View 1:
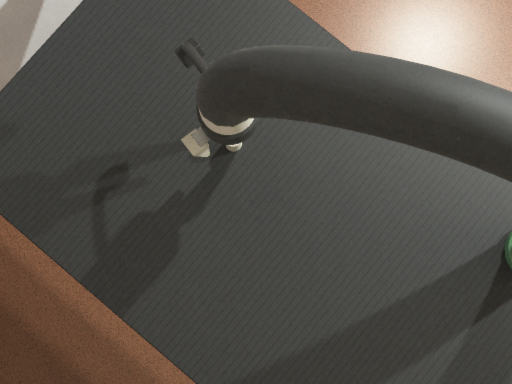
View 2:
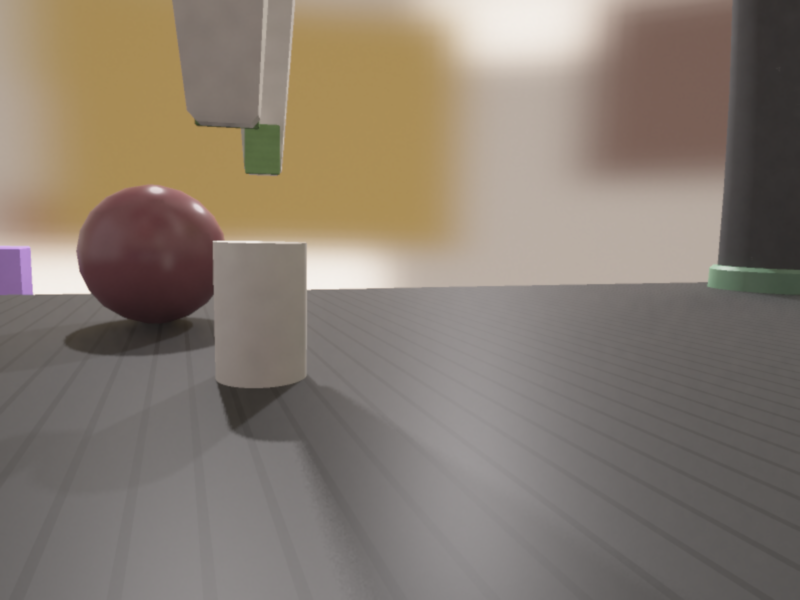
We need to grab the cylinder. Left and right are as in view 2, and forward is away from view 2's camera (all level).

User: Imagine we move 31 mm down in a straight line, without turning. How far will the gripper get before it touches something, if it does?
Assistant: All the way
